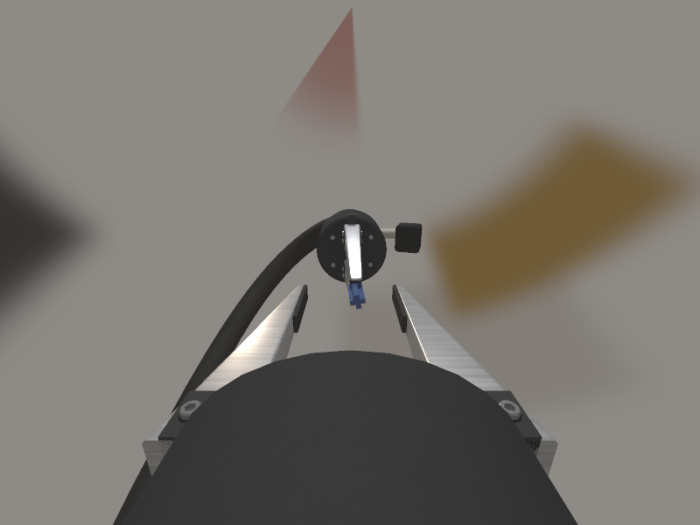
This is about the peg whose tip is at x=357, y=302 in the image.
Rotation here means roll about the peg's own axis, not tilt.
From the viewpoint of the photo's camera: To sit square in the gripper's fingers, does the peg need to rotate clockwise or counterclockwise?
Clockwise
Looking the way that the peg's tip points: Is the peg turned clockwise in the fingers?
Yes
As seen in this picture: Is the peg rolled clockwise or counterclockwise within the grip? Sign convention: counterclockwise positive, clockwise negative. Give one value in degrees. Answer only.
11
